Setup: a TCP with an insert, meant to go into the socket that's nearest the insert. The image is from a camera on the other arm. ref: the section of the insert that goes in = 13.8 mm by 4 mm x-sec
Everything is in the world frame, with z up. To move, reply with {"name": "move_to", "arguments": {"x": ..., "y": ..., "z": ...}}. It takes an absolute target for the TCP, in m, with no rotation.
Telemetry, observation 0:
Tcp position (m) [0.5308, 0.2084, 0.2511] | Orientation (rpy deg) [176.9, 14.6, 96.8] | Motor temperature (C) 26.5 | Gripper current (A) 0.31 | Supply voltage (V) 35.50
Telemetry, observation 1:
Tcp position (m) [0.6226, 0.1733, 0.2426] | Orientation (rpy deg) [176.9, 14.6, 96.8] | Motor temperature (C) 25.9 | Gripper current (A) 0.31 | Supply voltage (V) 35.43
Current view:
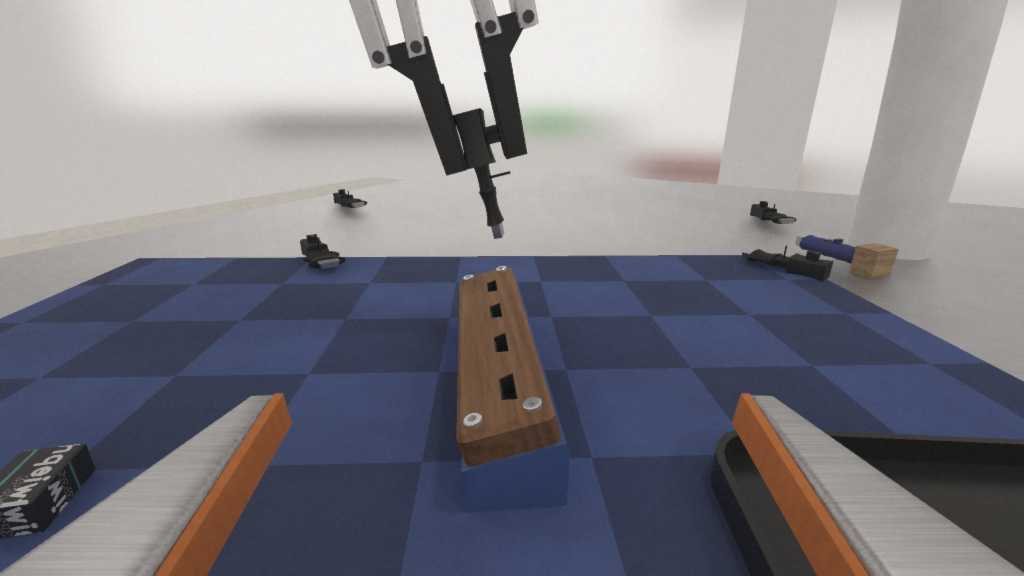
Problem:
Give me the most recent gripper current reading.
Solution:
0.31 A
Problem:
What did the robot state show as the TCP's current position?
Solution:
[0.6226, 0.1733, 0.2426]
